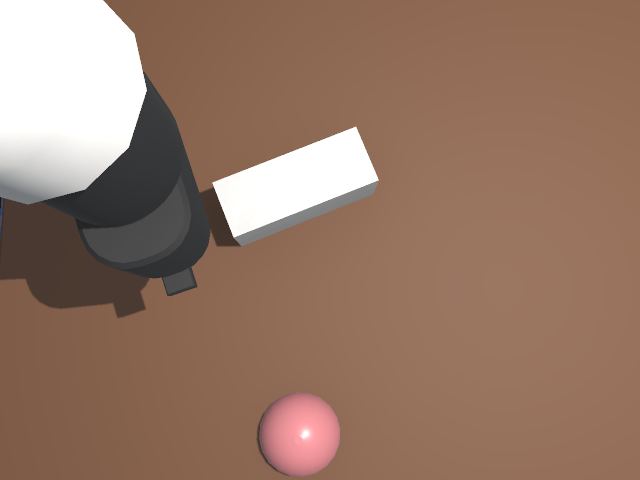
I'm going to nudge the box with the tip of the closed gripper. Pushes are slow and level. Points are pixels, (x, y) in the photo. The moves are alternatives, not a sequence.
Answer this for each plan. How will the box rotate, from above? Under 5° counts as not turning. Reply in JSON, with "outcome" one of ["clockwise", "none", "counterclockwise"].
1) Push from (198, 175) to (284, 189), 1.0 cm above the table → {"outcome": "counterclockwise"}
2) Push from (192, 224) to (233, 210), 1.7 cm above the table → {"outcome": "none"}
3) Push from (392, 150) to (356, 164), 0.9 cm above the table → {"outcome": "none"}
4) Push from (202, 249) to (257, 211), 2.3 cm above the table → {"outcome": "none"}
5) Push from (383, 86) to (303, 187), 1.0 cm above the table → {"outcome": "clockwise"}
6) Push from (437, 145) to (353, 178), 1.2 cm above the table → {"outcome": "none"}
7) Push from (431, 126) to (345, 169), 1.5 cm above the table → {"outcome": "none"}
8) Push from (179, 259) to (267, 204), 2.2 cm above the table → {"outcome": "none"}
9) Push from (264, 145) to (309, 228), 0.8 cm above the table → {"outcome": "counterclockwise"}
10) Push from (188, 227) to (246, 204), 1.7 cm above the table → {"outcome": "none"}
